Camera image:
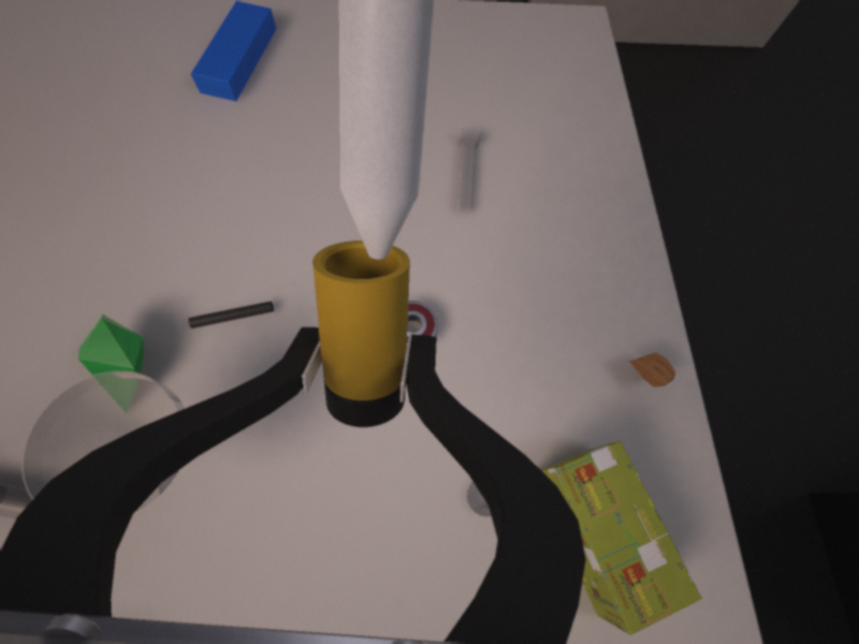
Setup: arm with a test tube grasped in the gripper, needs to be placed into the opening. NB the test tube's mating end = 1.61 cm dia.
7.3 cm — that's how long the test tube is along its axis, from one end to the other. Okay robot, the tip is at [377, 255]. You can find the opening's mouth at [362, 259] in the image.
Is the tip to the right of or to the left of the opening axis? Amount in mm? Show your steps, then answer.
Tip at [377, 255], opening at [362, 259]
Gap along the axis ≈ 2.5 mm
Pushed straight in, it lands at [378, 265]
Its miss has a component of 16.0 px to the right
Scale that way ≈ 4.42 px/mm
Offset = 16.0 / 4.42 = 3.6 mm
Answer: 3.6 mm right

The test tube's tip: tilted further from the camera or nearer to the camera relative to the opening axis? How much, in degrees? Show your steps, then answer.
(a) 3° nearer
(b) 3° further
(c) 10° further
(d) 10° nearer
If it were straight, the test tube would be seen about 64° from end-on
It's seen about 67° from end-on
Its back end leans 67 - 64 = 3° further from the camera, so its tip points nearer to the camera
Answer: a

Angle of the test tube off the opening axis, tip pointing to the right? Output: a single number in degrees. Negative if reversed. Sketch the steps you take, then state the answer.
Tip at [377, 255]
30 mm back along its center line: [383, 108]
If it were straight, that would be at [376, 108]
The difference has a component of 6.4 px to the right
At about 5.36 px/mm, that's 6.4 / 5.36 = 1.2 mm
Its back end leans asin(1.2 / 30) = 2° that way, so its tip points to the left
Answer: -2

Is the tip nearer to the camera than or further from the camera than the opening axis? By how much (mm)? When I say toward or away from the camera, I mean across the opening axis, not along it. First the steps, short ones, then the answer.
Tip at [377, 255], opening at [362, 259]
Gap along the axis ≈ 2.5 mm
Pushed straight in, it lands at [378, 265]
Its miss has a component of 5.6 px nearer to the camera
Scale that way ≈ 1.97 px/mm
Offset = 5.6 / 1.97 = 2.8 mm
Answer: 2.8 mm nearer
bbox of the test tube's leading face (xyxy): [368, 252, 387, 259]
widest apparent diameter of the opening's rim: 74 px
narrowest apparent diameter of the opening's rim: 33 px
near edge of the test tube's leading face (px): [378, 259]
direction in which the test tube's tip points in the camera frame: [-0.09, 0.86, 0.51]
